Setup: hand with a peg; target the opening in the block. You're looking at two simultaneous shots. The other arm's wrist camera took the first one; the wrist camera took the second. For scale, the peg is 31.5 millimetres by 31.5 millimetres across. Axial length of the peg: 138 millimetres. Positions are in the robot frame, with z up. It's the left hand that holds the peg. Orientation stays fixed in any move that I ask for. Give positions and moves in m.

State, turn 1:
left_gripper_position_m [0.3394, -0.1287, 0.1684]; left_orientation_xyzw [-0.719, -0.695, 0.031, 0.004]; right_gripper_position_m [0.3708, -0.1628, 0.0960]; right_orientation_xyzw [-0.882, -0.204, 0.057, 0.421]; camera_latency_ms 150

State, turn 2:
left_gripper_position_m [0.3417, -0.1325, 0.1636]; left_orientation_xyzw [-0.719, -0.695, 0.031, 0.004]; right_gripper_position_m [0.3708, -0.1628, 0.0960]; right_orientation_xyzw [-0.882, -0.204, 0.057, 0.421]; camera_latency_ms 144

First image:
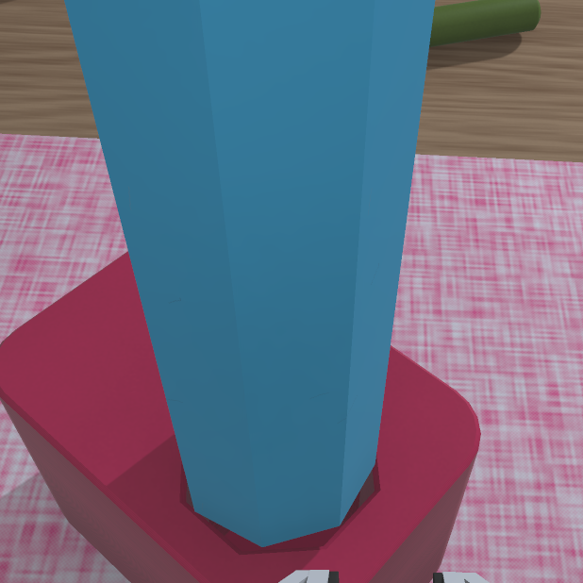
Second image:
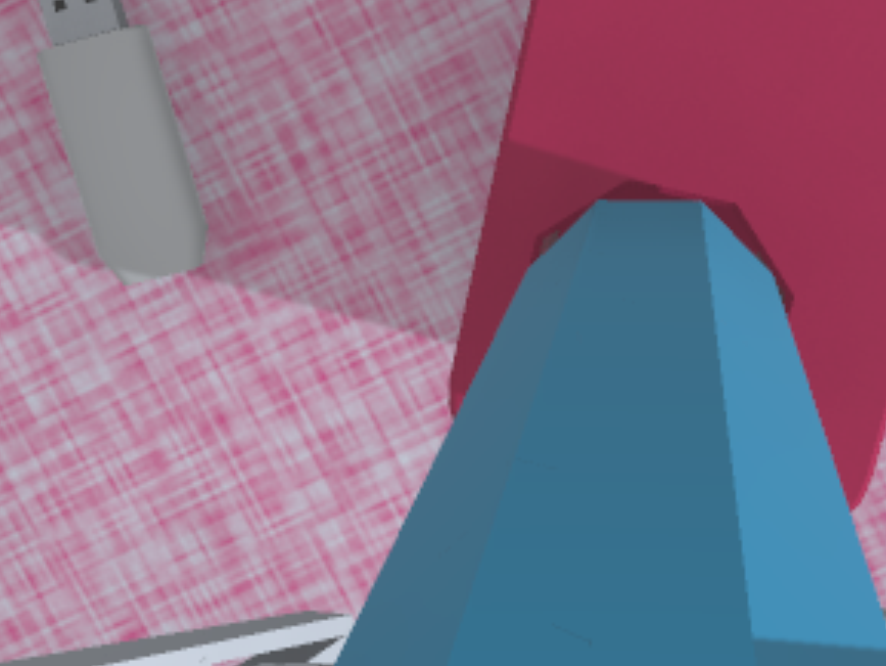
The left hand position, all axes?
[0.3417, -0.1325, 0.1636]

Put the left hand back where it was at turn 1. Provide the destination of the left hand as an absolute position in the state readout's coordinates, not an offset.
[0.3394, -0.1287, 0.1684]

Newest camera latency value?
144 ms
